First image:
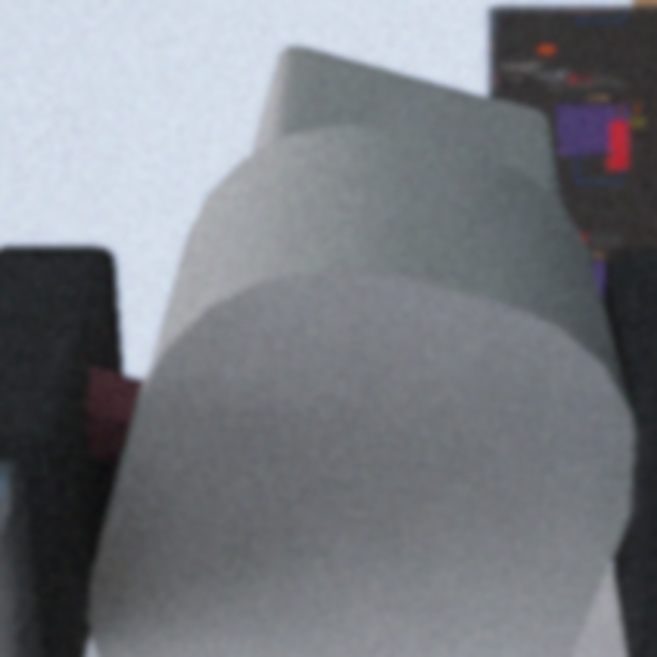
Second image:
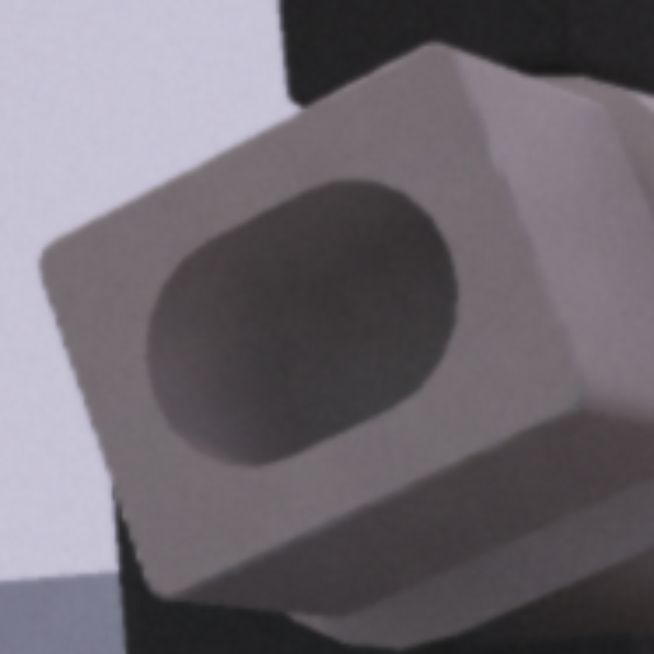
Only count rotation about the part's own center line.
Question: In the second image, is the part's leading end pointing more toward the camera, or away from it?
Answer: toward

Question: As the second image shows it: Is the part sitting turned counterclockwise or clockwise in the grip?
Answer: counterclockwise

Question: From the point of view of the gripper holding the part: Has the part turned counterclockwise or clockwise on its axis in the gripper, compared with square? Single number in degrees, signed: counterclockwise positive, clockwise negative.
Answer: -16
